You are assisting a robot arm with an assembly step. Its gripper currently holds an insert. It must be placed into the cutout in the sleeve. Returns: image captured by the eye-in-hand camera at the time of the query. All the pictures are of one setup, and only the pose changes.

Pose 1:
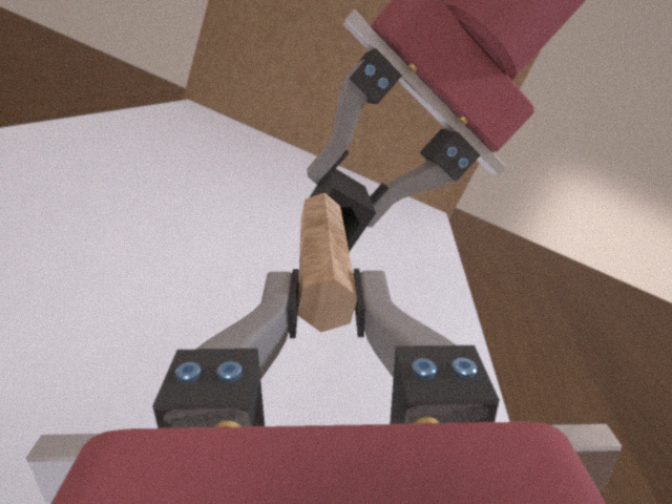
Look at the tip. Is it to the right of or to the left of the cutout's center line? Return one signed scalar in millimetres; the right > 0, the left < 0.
-8.2
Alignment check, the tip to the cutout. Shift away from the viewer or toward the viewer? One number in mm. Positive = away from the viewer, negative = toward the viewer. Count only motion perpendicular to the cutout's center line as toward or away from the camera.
7.3
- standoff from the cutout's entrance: 2.2 mm

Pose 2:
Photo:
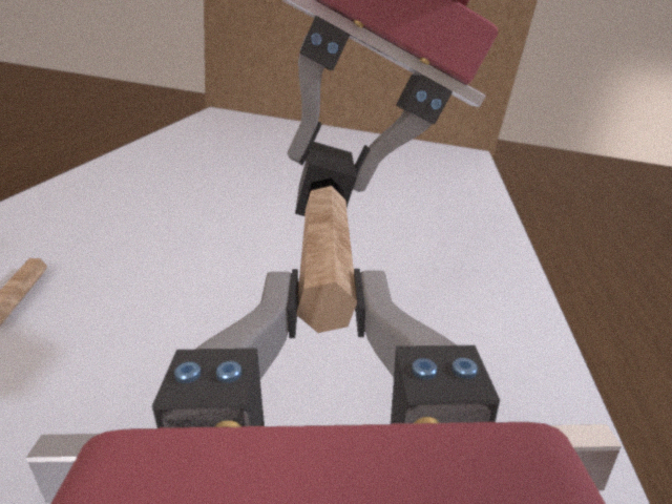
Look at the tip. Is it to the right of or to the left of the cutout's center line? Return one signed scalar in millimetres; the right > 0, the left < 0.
0.0
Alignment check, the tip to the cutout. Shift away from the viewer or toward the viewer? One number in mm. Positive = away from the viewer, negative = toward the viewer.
0.2
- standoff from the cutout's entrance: 11.9 mm

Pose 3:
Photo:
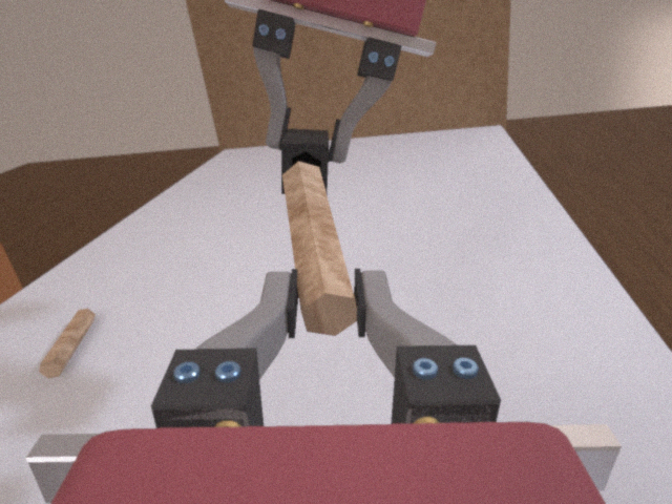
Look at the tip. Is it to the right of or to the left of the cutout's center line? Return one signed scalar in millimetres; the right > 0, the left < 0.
0.4
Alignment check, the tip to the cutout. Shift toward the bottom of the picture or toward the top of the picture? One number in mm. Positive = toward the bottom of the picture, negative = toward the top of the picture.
3.3
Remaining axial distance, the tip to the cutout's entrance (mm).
Hard to tell when looking along the axis: probably 24 to 48 mm. A side view would help.

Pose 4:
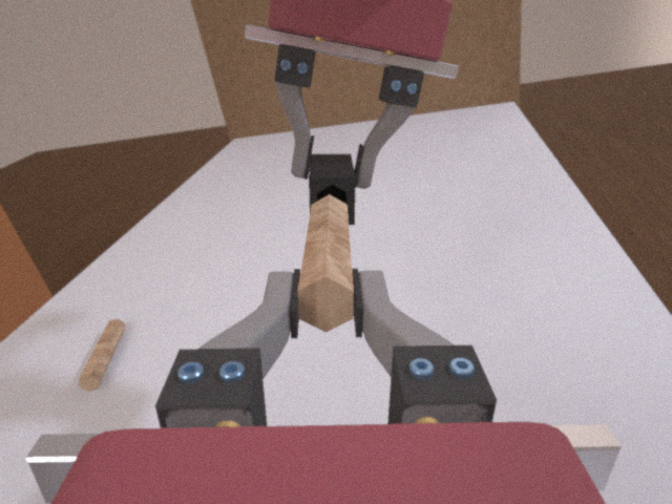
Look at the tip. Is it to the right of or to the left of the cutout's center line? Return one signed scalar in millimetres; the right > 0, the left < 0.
-1.6
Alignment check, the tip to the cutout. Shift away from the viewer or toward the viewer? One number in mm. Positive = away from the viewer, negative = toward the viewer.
4.0
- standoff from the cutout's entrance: 25.4 mm

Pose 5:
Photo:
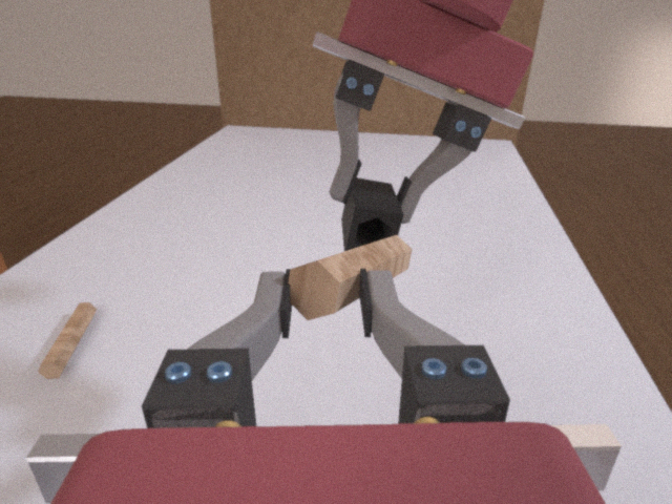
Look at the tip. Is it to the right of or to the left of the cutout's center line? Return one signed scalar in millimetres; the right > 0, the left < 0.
6.4
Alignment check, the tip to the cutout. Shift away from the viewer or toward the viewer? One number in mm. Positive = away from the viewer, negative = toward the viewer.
-5.0
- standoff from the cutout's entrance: 13.7 mm

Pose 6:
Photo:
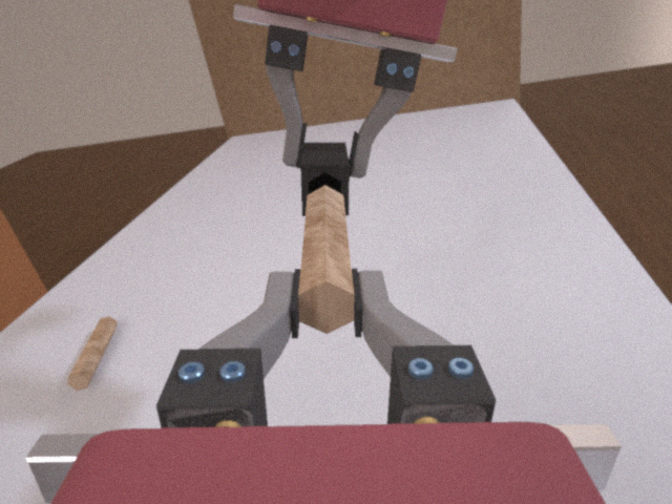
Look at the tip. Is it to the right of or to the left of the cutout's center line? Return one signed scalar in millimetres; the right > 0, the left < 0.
0.0
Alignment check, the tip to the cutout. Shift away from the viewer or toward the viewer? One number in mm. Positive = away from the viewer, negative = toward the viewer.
0.0
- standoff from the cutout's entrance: 18.1 mm

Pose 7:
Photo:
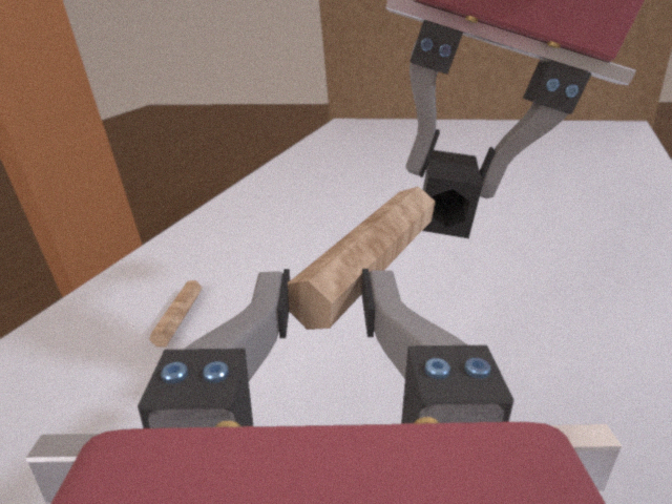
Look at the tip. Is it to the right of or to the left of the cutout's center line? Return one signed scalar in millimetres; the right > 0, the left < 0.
-14.1
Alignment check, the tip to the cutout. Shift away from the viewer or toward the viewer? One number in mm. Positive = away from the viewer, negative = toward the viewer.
4.3
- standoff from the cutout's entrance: 8.5 mm

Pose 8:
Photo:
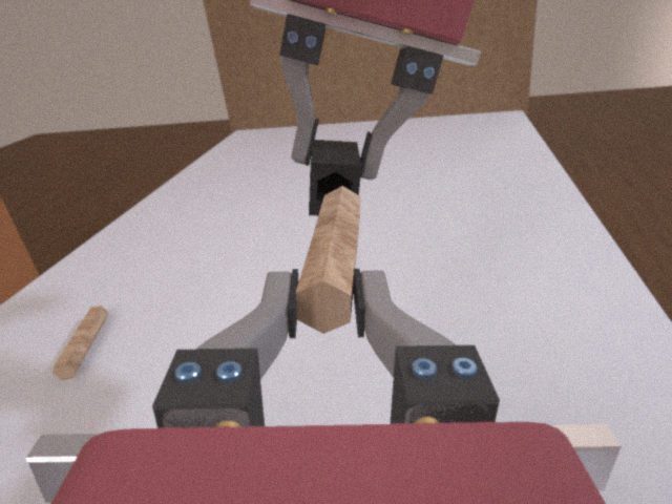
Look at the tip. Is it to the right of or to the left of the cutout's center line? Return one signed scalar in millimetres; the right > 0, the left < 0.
3.4
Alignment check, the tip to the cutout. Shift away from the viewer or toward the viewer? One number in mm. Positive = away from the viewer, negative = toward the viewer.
-3.6
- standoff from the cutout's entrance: 9.4 mm
